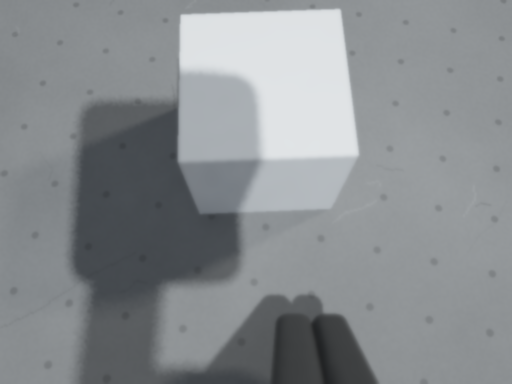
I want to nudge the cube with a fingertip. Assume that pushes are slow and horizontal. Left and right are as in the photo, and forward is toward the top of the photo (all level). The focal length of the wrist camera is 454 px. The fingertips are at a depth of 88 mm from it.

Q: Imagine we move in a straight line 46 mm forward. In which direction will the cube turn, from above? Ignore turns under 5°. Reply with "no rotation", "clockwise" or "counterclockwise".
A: counterclockwise

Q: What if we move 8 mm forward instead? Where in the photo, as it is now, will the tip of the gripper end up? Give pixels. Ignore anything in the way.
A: [307, 303]

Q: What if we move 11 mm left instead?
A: [251, 347]
